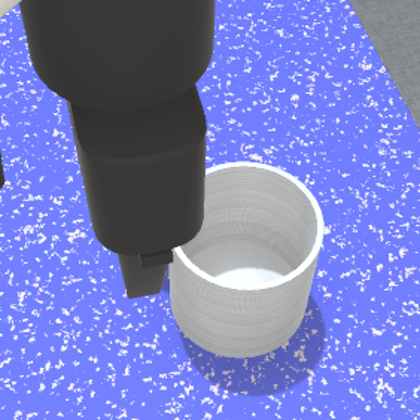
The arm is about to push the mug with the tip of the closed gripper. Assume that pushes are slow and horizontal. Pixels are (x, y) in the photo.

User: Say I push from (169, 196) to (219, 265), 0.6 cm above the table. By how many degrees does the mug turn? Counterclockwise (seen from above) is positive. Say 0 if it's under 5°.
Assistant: 0
